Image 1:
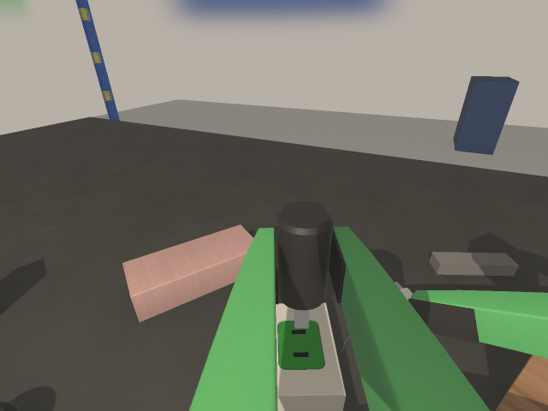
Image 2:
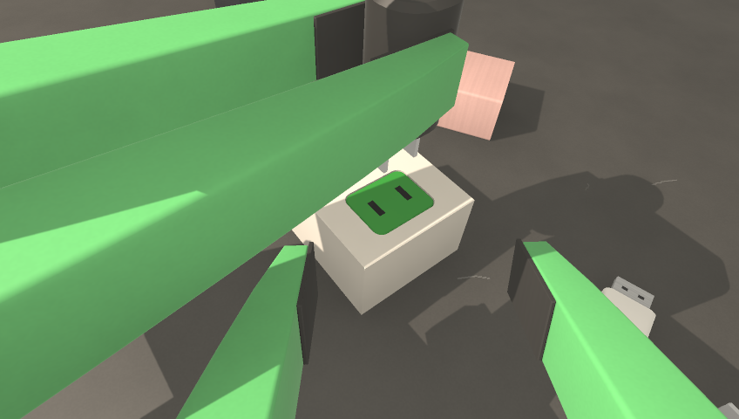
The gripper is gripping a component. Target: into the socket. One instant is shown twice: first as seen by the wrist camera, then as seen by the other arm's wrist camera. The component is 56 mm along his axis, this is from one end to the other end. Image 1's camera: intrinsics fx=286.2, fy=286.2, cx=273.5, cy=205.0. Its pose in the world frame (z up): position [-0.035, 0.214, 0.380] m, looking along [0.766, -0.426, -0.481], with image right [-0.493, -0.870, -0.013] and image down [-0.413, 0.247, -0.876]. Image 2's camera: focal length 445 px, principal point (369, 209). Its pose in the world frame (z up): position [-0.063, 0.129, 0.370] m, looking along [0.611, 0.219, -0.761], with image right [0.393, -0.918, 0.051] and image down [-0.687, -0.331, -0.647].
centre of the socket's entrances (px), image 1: (299, 342)
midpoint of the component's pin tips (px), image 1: (300, 316)
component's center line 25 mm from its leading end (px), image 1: (301, 275)
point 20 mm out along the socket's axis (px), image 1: (301, 315)
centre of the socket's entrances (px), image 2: (390, 200)
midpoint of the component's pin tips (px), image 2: (394, 159)
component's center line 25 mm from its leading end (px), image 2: (402, 95)
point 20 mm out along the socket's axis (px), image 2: (395, 159)
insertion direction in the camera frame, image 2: [-0.05, 0.65, 0.76]
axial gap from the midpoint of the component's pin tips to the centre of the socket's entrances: 19.6 mm
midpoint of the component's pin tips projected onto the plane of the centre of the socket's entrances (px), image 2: (389, 199)
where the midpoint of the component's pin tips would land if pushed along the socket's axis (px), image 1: (298, 342)
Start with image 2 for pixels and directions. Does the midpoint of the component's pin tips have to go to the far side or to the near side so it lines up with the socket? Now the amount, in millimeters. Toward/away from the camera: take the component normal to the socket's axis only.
0.3 mm to the near side
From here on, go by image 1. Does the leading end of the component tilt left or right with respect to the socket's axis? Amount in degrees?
0°
